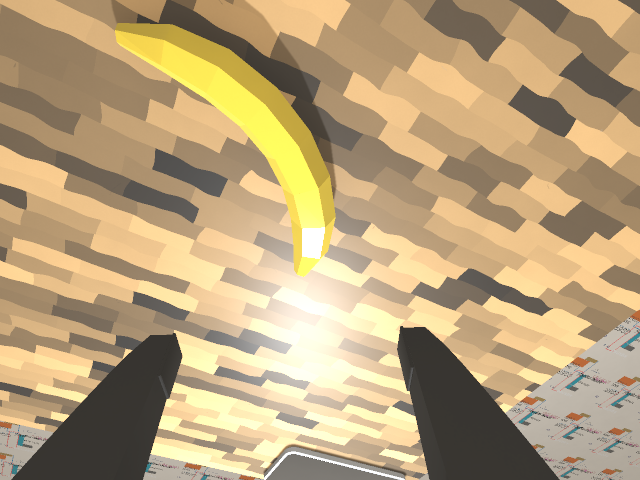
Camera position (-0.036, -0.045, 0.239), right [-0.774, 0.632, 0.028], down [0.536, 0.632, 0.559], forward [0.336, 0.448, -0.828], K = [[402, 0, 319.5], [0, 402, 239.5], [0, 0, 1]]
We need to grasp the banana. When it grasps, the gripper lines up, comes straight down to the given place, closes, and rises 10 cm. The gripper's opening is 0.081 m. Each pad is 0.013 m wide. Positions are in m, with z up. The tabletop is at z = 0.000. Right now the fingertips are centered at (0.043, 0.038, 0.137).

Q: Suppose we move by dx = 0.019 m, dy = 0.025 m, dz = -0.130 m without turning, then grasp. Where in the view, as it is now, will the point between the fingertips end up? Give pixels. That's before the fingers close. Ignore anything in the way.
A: (299, 226)

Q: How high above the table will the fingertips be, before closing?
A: 0.007 m

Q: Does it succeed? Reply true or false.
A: true

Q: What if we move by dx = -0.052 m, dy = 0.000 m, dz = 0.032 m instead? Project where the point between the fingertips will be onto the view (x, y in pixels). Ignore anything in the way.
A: (434, 346)

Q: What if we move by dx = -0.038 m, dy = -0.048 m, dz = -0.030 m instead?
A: (282, 154)
